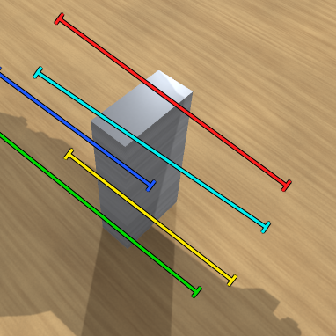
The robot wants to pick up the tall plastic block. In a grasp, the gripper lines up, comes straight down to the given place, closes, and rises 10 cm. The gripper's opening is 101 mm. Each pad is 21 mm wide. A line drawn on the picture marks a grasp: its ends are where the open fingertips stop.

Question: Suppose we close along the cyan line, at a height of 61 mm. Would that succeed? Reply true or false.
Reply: true
